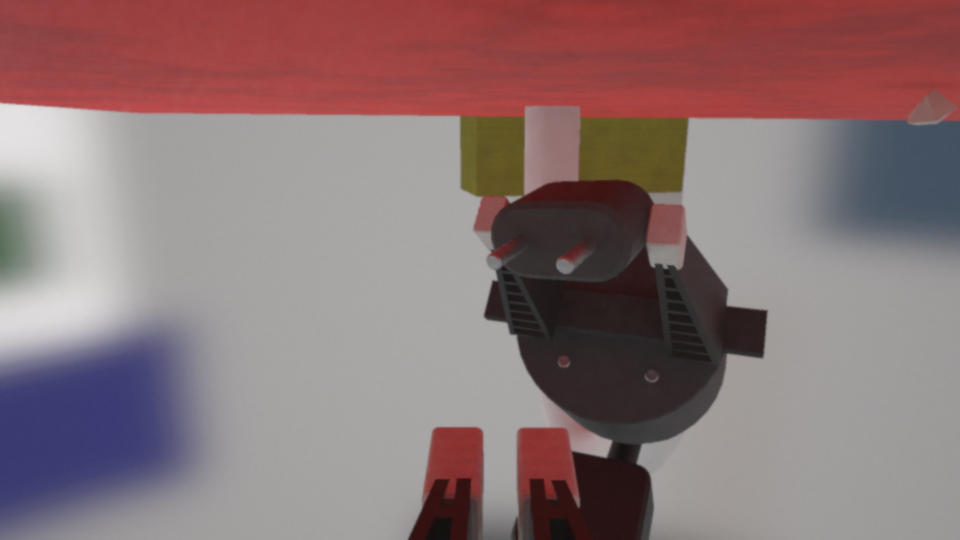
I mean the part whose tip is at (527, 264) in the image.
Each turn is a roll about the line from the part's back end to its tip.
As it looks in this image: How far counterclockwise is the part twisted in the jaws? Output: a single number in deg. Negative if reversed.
5

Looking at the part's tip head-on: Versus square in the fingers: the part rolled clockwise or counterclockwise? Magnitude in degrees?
5° counterclockwise

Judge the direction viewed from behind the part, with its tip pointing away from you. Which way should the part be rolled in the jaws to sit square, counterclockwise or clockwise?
counterclockwise
